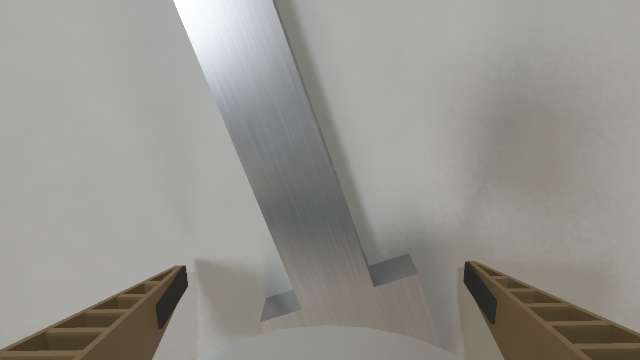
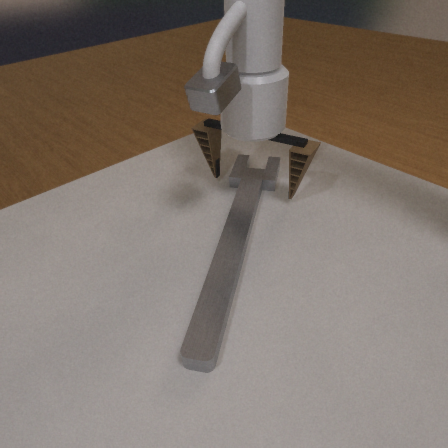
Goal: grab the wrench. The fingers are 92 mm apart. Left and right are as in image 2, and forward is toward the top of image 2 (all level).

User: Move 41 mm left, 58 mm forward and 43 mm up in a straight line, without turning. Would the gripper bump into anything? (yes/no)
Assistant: no
